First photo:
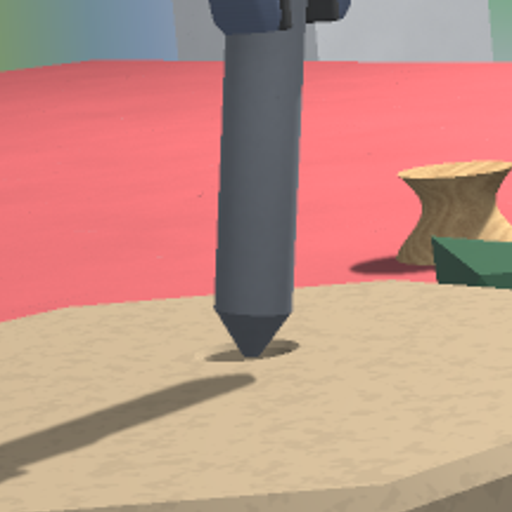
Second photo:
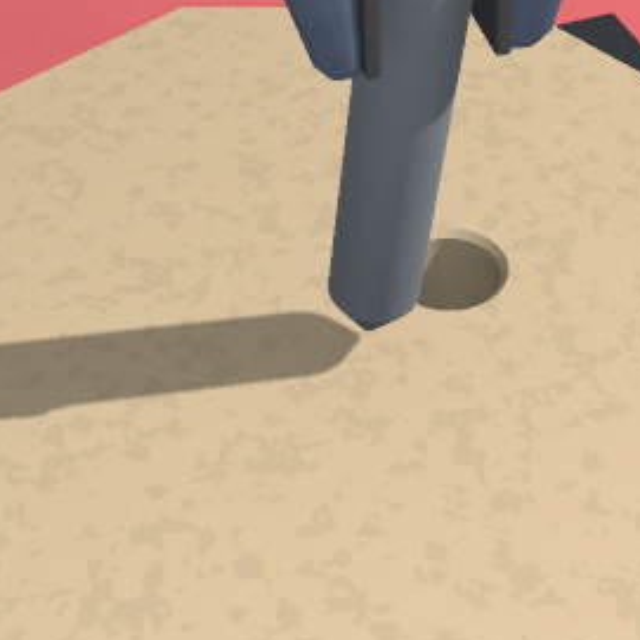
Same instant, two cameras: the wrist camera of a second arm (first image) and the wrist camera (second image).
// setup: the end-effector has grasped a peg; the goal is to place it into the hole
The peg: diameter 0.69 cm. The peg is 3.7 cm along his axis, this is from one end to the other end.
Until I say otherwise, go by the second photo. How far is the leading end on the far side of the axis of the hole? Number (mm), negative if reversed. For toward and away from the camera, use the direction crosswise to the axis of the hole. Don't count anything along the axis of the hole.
-7.6

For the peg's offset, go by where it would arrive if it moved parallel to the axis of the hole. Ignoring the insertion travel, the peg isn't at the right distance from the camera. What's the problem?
It's too close to the camera.

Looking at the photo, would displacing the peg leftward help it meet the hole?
No

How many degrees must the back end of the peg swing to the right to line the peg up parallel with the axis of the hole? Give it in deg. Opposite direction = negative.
-7

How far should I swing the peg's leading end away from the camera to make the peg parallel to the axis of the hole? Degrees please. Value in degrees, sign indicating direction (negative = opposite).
-4
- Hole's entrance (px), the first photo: [246, 350]
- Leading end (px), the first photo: [251, 355]
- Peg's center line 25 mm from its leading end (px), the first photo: [263, 74]
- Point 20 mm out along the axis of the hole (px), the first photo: [225, 138]
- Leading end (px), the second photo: [368, 323]
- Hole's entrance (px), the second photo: [448, 268]
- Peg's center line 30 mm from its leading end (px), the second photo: [414, 16]
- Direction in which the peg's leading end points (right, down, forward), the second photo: [-0.12, 0.74, 0.66]
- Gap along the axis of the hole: 1.4 mm
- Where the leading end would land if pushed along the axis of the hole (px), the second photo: [368, 336]
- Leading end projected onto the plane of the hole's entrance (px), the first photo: [252, 371]

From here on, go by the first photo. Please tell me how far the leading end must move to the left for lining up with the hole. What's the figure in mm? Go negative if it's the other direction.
+0.3

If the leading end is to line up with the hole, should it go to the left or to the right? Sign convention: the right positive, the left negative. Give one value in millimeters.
-0.3
